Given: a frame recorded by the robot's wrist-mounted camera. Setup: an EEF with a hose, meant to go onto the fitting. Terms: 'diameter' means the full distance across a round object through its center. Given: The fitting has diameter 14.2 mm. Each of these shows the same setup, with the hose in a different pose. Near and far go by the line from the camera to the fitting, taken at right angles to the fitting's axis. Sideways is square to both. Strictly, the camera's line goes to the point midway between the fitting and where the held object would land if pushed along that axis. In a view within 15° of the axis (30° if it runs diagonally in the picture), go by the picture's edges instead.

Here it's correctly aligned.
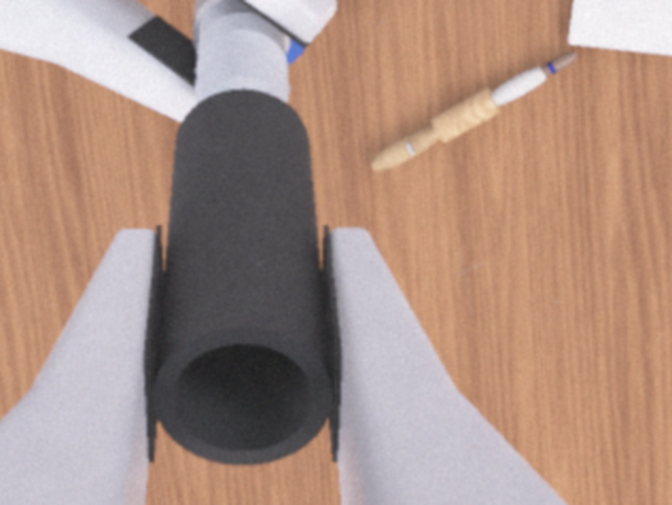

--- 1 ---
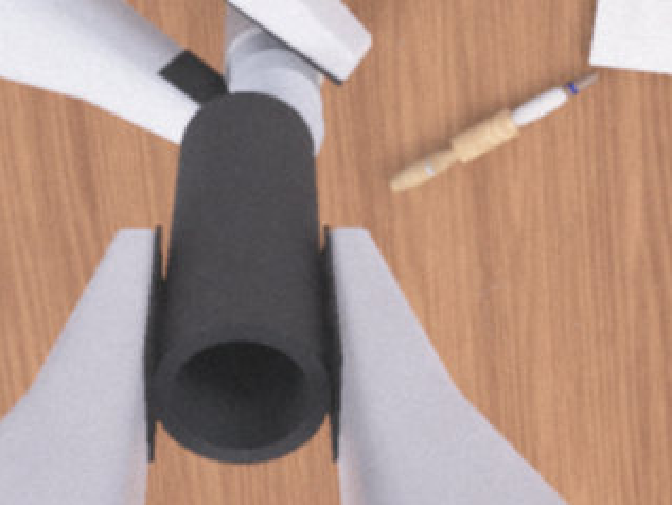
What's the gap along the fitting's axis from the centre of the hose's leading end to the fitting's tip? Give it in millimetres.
4.0 mm

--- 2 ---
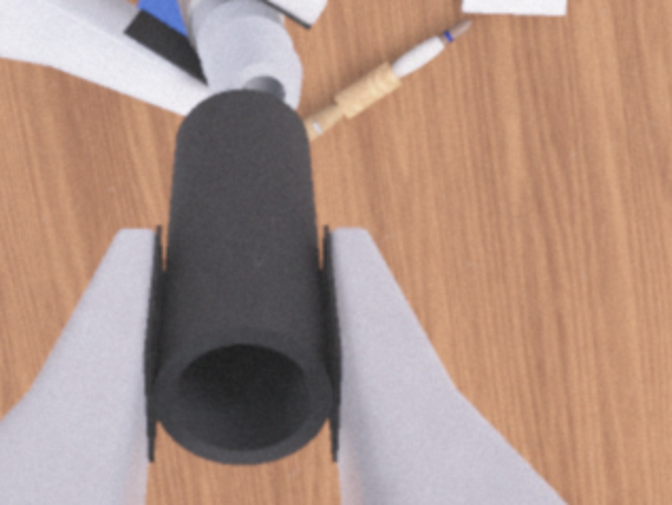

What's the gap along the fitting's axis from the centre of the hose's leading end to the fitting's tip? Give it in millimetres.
9.4 mm

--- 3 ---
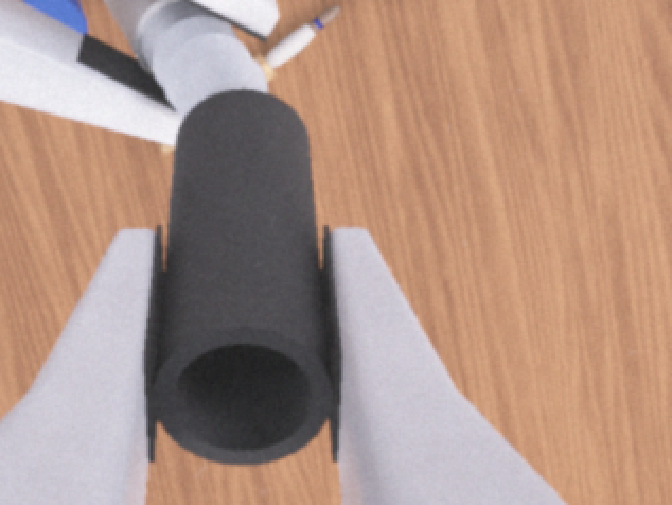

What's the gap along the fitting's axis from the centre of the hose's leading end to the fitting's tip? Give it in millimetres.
8.2 mm

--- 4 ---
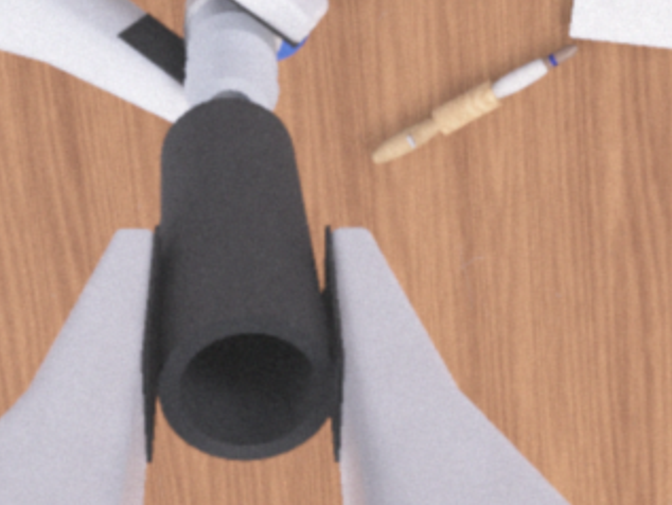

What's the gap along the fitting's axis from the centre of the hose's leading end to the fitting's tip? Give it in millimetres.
10.3 mm

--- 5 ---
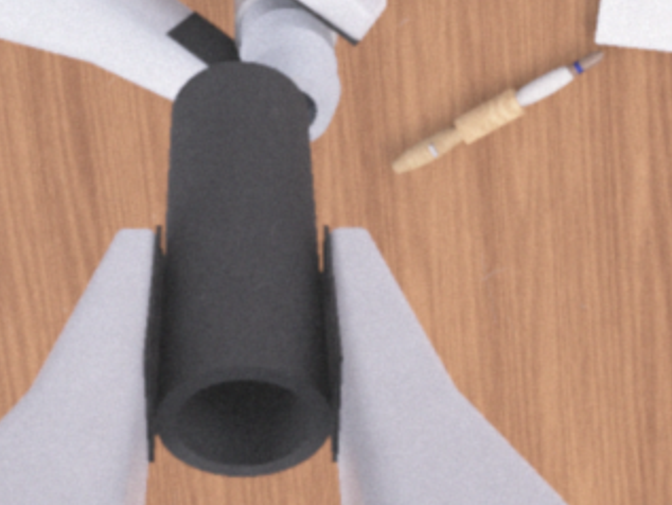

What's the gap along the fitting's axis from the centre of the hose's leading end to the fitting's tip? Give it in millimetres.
1.8 mm

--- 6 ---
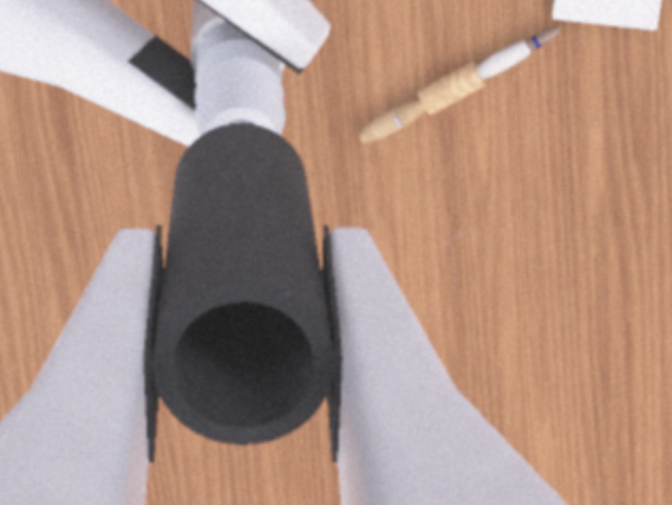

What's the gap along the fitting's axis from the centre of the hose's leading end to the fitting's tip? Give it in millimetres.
16.8 mm

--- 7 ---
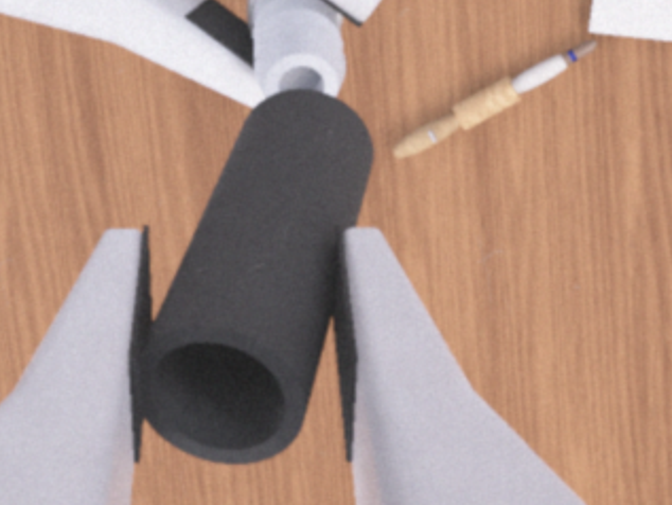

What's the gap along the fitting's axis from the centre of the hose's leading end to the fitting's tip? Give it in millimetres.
18.4 mm
